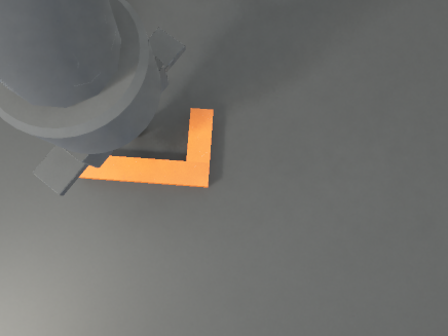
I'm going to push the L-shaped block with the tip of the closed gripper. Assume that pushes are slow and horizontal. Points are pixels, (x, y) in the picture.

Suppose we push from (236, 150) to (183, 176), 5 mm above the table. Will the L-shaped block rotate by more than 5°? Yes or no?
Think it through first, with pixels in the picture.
In the picture, it goes mostly left.
The center of mass is at (161, 160).
The push's line passes below the center of mass.
Pushing left, below the center of mass, turns it clockwise.
Answer: Yes
